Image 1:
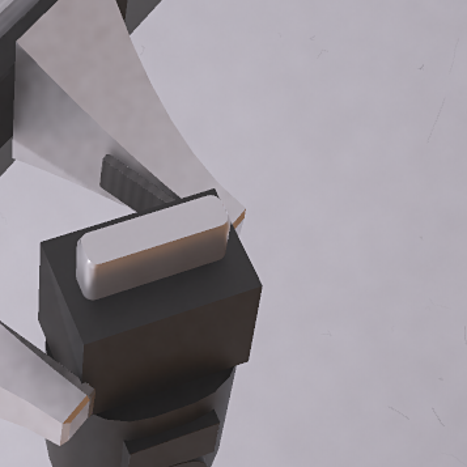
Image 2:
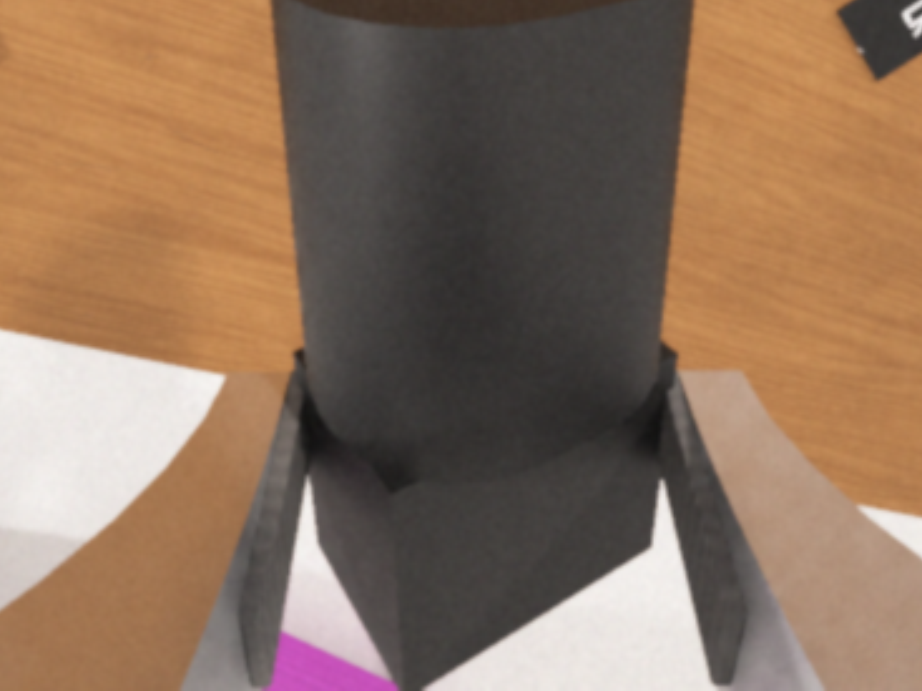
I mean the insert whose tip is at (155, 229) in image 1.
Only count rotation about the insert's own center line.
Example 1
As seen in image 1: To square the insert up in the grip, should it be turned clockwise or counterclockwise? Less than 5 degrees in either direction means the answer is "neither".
Counterclockwise
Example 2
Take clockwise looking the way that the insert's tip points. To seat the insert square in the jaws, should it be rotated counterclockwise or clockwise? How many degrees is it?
Clockwise, 32 degrees
